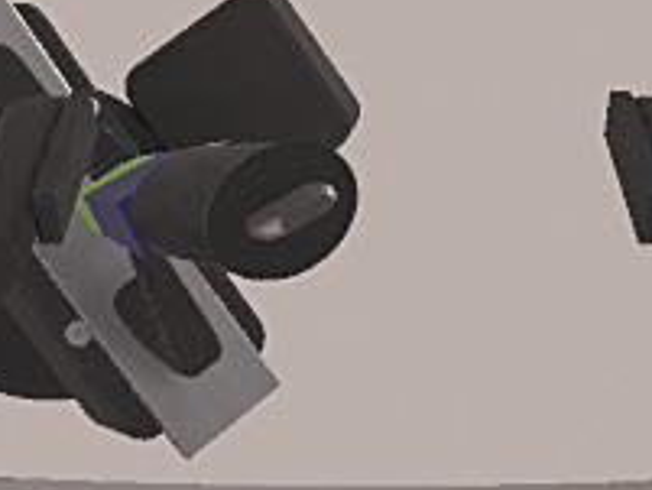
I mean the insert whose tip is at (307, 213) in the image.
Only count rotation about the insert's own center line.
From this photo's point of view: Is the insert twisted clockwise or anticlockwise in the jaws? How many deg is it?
7° clockwise
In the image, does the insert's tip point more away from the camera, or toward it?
toward
